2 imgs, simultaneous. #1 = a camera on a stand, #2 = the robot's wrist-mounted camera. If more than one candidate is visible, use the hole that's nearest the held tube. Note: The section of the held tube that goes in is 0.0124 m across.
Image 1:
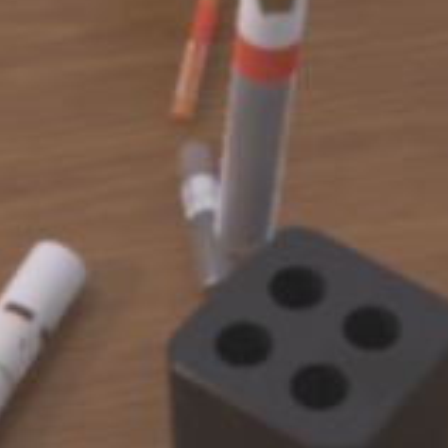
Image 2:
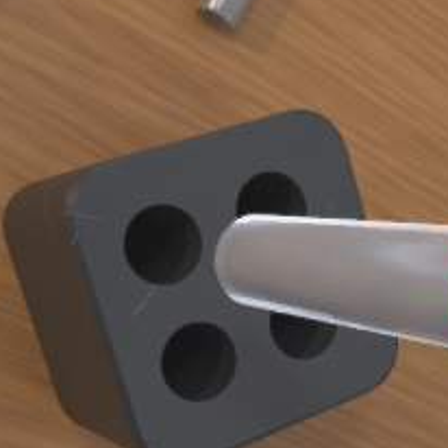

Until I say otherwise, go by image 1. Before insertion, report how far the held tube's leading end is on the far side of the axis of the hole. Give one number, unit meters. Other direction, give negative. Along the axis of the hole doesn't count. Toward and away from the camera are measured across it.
-0.003

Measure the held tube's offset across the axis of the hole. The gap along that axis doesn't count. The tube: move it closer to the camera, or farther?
Farther

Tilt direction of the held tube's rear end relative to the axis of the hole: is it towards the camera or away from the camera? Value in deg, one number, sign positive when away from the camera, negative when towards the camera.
-1

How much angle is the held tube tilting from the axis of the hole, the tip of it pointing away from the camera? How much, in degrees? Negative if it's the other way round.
1

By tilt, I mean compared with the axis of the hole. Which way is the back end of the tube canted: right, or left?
It's canted right.
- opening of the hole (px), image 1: [244, 344]
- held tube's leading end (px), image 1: [243, 233]
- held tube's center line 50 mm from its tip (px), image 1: [264, 70]
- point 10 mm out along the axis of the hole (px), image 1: [243, 317]
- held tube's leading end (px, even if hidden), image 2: [252, 259]
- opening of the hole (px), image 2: [163, 244]
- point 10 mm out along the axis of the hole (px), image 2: [183, 243]
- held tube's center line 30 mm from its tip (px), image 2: [374, 276]
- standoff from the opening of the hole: 0.042 m
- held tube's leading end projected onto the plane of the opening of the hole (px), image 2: [155, 260]
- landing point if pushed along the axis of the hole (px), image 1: [245, 354]
